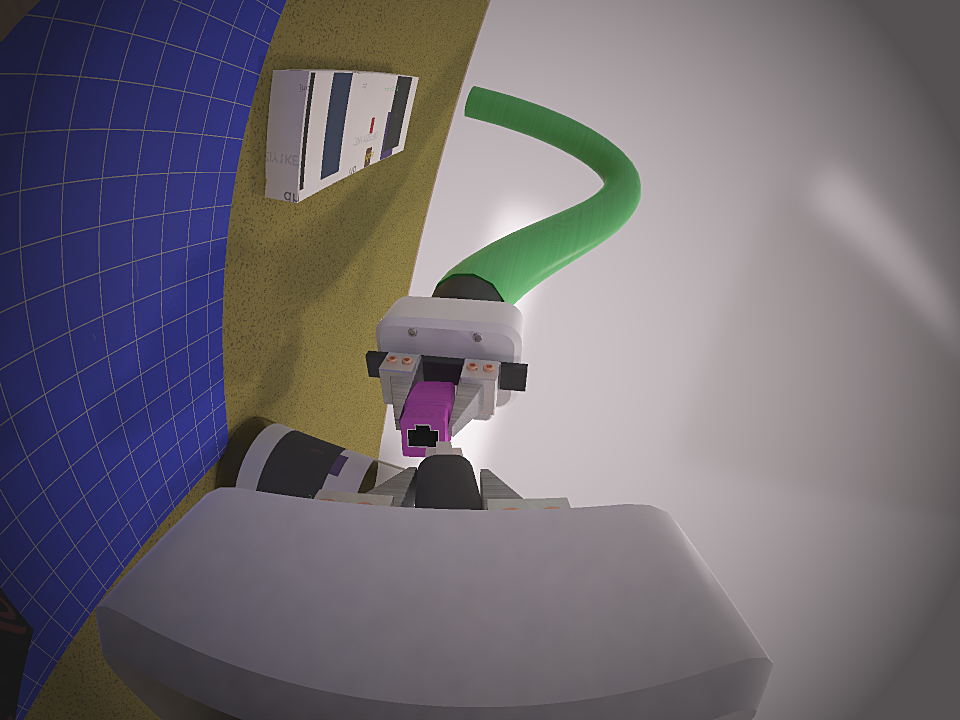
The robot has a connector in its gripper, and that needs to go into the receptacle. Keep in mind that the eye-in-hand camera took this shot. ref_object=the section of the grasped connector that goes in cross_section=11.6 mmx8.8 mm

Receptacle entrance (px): [423, 438]
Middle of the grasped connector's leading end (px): [443, 456]
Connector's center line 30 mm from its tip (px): [447, 499]
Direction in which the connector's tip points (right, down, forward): [-0.12, -0.12, 0.98]
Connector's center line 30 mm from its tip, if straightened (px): [435, 509]
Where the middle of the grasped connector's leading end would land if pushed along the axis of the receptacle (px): [449, 423]
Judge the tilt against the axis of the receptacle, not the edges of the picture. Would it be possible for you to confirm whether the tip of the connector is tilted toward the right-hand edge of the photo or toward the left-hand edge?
It is tilted toward the left-hand edge.
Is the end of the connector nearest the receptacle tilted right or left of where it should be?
left
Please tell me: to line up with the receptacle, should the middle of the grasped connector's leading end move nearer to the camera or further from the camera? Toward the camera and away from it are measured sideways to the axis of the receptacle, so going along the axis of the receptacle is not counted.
Further
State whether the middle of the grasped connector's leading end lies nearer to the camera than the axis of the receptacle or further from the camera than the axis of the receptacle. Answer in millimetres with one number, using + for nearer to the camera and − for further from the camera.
9.1
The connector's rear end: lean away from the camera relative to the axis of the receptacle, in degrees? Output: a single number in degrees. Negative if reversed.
-8
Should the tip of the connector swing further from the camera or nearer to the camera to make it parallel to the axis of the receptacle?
Nearer
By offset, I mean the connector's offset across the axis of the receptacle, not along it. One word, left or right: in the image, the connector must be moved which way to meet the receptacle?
left
